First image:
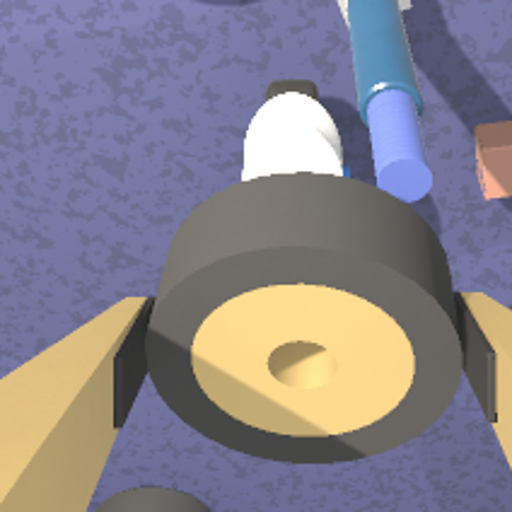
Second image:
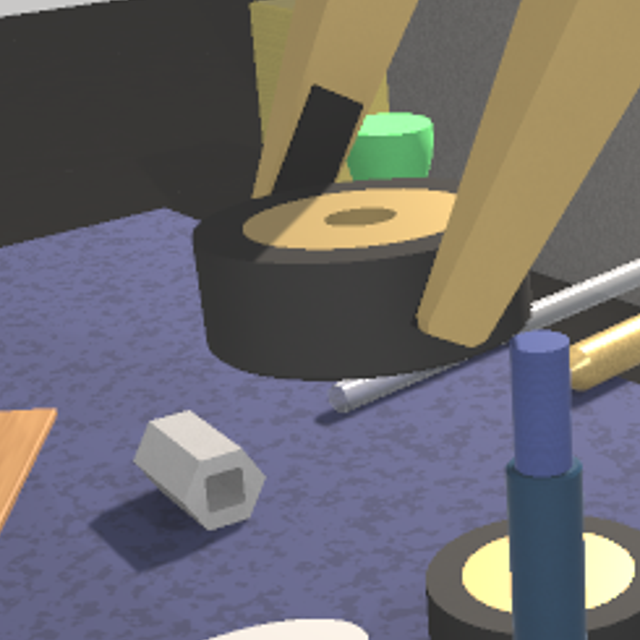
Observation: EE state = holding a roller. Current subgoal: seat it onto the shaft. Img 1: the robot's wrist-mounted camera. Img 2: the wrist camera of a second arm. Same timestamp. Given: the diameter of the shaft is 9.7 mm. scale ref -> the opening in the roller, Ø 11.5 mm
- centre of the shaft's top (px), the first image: [404, 181]
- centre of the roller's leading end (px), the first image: [307, 281]
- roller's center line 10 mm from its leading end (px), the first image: [304, 324]
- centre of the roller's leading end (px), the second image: [372, 326]
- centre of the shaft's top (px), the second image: [539, 341]
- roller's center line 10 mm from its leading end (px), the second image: [365, 267]
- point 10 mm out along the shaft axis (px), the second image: [537, 282]
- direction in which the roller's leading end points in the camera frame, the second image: [0.05, 0.94, 0.32]
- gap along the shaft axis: 2.4 mm
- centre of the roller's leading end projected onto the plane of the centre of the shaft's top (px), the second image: [373, 340]
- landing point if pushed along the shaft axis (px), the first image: [307, 271]
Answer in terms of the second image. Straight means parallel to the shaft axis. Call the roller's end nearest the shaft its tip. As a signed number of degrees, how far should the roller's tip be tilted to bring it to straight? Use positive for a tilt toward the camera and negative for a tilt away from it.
-3°
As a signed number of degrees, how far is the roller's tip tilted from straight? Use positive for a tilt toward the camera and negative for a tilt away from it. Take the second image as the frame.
+3°
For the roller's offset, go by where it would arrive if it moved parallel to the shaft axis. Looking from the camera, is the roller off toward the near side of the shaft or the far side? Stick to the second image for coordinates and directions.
Far side
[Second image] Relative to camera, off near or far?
Far
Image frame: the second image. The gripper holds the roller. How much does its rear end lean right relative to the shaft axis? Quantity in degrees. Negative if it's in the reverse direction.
-2
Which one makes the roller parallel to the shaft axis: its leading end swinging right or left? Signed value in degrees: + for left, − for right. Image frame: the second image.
2
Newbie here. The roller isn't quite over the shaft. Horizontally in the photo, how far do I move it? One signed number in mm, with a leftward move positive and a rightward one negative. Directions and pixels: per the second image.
-26.6 mm
